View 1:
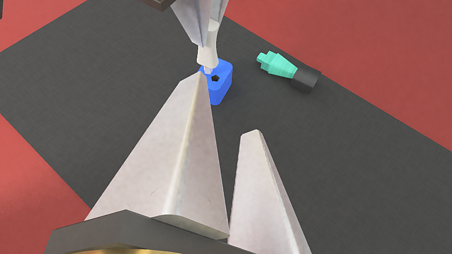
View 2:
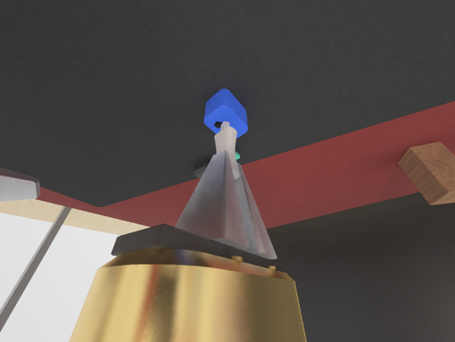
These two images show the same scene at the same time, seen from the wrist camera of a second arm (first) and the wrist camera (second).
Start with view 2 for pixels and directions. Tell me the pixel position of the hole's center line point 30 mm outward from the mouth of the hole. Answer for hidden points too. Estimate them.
(217, 149)

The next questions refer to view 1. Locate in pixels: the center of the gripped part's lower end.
(208, 71)

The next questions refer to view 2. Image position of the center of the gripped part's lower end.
(225, 124)

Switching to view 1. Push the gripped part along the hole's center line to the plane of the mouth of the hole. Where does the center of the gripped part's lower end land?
(208, 74)

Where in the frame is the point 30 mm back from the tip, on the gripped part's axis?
(207, 47)

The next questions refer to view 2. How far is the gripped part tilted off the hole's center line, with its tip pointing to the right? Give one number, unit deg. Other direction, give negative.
0

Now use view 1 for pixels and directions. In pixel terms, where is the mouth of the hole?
(215, 78)

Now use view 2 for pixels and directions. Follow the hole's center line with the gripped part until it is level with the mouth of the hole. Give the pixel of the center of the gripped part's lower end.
(225, 120)

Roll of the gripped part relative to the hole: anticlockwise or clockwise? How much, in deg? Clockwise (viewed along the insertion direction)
Can't tell exactly from this view: somewhere between 11° clockwise and 17° anticlockwise. A closer look or another angle would help.

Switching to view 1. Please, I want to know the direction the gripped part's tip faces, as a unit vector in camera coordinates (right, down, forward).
[-0.03, 0.47, 0.88]

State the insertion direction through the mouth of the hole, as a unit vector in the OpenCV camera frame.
[-0.03, 0.46, 0.89]

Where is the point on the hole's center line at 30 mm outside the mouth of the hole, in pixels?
(214, 55)

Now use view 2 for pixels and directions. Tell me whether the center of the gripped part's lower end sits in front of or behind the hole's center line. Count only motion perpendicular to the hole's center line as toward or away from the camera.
in front

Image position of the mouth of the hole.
(218, 124)

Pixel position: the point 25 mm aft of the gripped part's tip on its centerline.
(225, 146)
